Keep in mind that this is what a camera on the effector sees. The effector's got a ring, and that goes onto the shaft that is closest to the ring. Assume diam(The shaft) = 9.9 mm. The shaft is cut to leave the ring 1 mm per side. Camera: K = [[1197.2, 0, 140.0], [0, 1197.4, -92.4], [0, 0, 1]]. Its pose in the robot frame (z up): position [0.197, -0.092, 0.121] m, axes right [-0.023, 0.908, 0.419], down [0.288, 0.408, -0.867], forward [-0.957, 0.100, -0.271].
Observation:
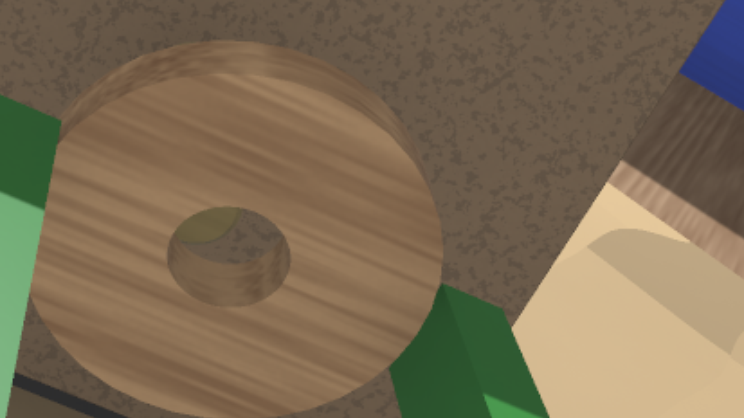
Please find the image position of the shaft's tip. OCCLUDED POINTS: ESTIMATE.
(196, 206)

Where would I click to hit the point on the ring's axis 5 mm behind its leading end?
(228, 247)

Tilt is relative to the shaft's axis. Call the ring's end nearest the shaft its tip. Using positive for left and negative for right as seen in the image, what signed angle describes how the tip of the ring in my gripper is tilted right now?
-3°

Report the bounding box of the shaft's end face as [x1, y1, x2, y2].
[155, 170, 236, 242]

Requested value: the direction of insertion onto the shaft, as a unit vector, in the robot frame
[-1.00, 0.00, 0.00]

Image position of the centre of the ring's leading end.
(228, 216)

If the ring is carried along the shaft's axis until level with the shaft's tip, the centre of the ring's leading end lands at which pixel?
(227, 198)

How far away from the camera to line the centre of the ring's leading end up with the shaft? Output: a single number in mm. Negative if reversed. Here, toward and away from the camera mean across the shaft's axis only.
1

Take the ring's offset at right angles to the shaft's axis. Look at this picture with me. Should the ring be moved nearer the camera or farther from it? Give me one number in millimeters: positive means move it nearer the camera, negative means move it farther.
-1 mm

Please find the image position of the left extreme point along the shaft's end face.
(155, 209)

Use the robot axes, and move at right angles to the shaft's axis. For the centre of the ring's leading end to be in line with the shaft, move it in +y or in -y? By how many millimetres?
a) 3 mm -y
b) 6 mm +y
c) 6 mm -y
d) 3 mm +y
a

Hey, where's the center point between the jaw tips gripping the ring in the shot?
(229, 243)

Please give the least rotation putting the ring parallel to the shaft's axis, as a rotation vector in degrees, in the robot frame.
[0, -6, 0]

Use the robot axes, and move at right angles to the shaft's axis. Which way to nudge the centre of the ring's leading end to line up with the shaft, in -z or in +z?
-z

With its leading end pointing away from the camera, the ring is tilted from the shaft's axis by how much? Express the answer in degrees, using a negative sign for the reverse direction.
-5
